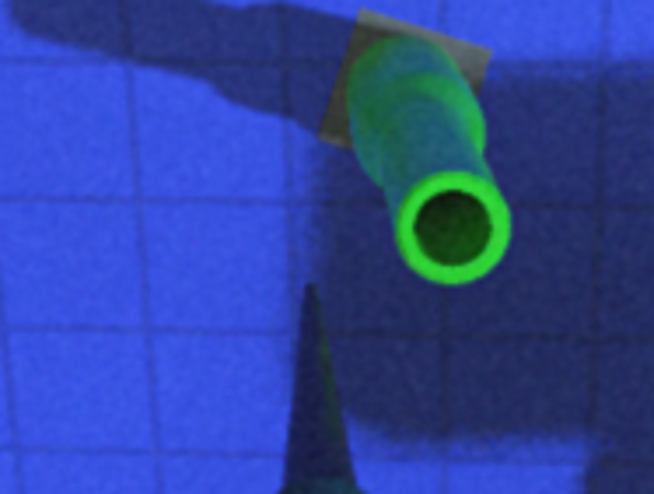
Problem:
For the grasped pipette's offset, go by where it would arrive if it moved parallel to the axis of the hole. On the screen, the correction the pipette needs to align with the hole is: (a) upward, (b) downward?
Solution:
(a) upward

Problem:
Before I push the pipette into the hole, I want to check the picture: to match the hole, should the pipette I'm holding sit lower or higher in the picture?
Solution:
higher

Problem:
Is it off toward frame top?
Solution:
No

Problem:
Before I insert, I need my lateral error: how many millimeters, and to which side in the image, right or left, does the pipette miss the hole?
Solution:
11.2 mm, left

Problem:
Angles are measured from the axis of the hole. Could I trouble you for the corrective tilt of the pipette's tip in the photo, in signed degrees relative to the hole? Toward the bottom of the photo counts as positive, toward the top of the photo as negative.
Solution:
+13°
